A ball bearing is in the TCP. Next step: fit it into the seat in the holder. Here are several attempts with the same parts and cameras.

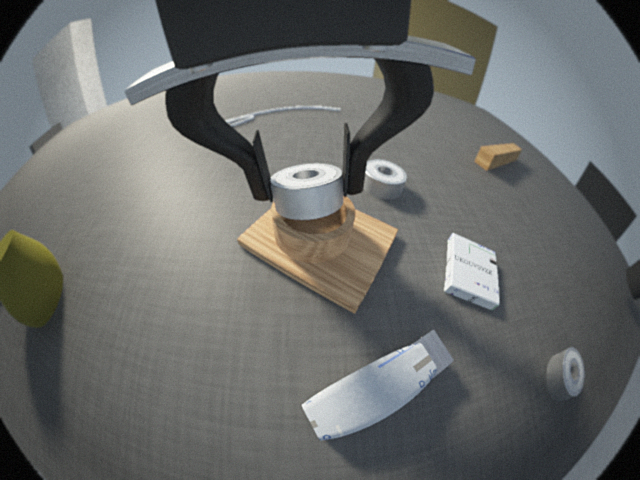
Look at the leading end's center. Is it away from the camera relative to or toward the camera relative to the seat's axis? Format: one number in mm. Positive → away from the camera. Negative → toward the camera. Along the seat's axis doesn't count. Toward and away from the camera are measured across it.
-0.5

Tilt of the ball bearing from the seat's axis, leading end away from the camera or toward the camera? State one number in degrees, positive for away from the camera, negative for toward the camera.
-14

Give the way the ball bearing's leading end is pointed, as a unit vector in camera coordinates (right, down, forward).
[0.08, 0.81, 0.58]

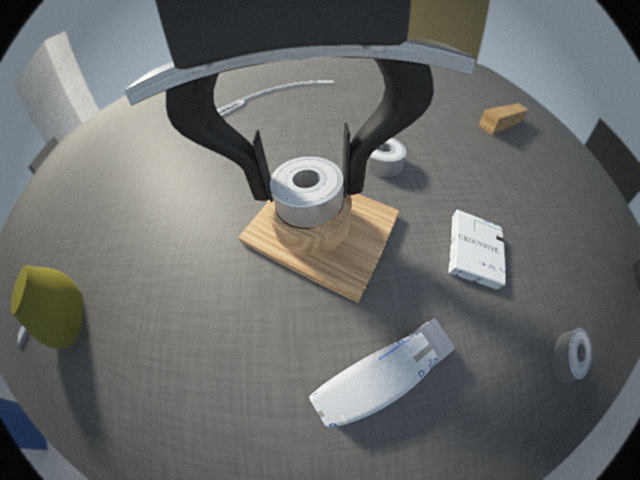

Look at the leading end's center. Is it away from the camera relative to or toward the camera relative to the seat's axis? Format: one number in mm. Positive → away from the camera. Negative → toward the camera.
0.0

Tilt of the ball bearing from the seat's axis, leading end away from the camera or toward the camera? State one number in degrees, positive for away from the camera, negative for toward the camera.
0

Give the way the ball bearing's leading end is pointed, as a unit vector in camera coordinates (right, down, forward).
[0.04, 0.53, 0.84]

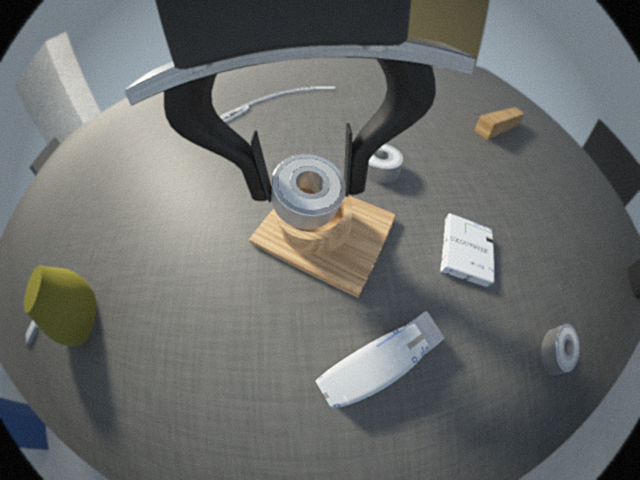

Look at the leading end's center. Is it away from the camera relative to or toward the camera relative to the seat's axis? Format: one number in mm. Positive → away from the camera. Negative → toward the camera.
-4.3

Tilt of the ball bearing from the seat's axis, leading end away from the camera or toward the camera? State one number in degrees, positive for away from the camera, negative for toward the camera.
13

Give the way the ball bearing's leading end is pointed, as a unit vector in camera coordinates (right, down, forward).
[-0.20, 0.35, 0.91]

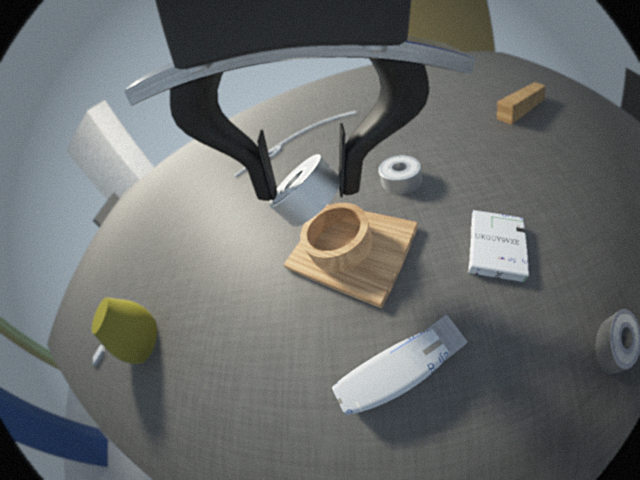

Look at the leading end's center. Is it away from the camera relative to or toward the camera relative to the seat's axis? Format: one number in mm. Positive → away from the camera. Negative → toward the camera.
-7.2

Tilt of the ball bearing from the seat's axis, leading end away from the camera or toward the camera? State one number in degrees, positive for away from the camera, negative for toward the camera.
-16

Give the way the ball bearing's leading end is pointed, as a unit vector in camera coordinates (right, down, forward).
[0.67, 0.60, 0.44]

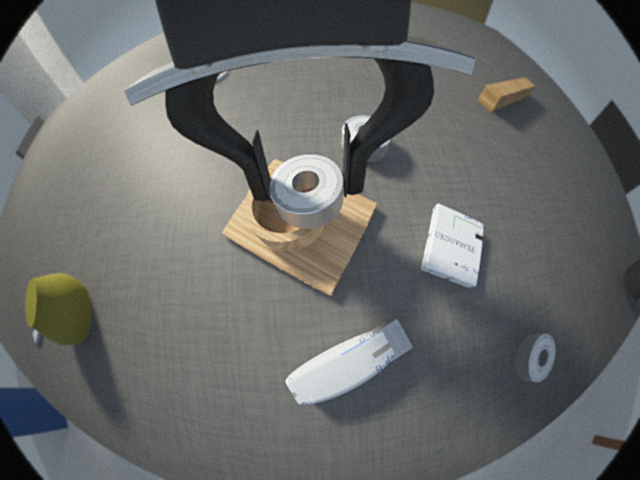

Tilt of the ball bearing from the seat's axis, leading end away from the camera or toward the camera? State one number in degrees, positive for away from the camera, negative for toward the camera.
-5

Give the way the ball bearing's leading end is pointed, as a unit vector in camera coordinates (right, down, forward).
[0.09, 0.39, 0.92]

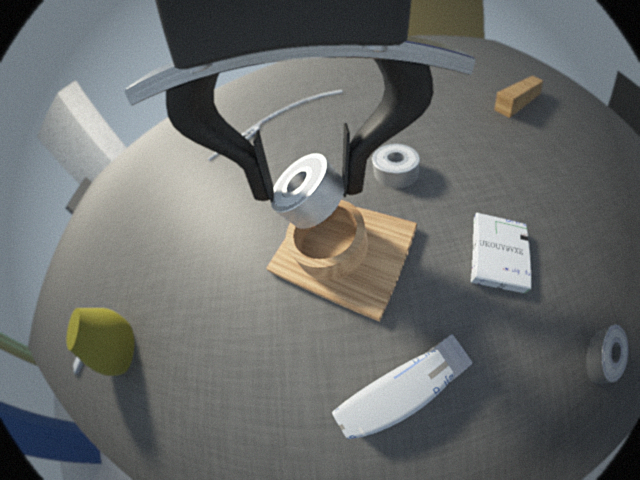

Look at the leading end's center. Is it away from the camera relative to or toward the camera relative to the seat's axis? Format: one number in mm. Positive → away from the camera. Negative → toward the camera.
6.8

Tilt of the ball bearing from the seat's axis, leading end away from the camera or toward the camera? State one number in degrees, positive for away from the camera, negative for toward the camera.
-8

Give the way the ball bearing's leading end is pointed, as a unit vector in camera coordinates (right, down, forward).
[0.59, 0.46, 0.66]

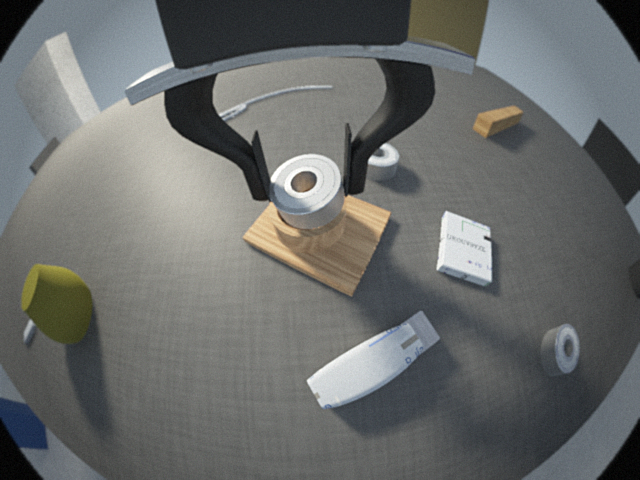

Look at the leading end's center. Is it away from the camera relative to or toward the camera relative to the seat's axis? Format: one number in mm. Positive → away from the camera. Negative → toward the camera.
-5.1

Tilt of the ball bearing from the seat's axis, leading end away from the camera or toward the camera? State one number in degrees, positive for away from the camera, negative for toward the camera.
8

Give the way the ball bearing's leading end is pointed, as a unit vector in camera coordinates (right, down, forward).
[0.20, 0.38, 0.90]

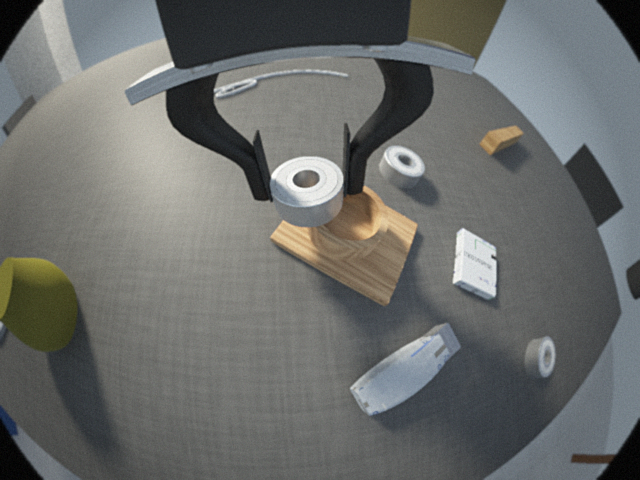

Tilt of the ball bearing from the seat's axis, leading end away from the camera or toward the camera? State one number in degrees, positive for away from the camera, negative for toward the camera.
-2

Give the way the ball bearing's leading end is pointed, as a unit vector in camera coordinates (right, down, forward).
[0.04, 0.53, 0.84]
